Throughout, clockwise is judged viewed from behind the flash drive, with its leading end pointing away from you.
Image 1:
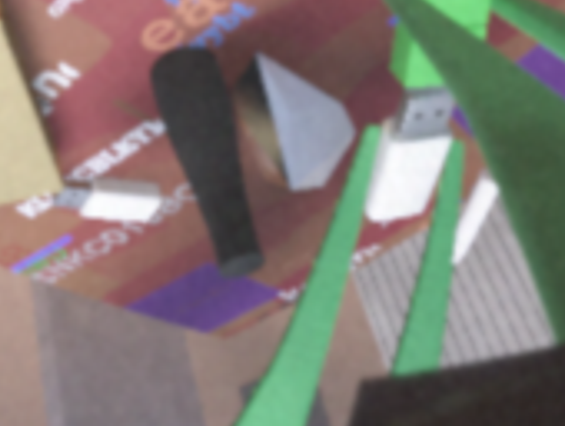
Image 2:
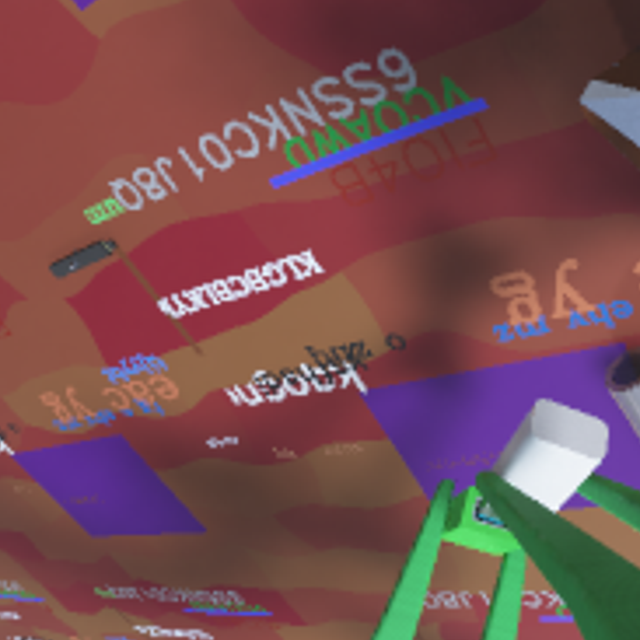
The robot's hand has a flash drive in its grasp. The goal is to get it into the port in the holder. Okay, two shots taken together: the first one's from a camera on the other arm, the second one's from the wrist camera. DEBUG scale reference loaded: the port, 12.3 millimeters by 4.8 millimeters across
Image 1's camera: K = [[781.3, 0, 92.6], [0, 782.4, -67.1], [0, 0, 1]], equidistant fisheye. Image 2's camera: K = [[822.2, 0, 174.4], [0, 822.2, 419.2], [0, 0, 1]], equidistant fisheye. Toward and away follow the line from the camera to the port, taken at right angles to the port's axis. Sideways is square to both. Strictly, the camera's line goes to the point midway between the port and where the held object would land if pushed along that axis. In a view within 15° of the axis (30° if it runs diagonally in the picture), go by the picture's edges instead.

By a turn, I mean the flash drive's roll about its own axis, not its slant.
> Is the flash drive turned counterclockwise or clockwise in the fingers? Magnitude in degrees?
Clockwise, 24°

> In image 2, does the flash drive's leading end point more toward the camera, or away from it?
Away

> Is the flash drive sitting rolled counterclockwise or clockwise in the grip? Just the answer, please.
Clockwise
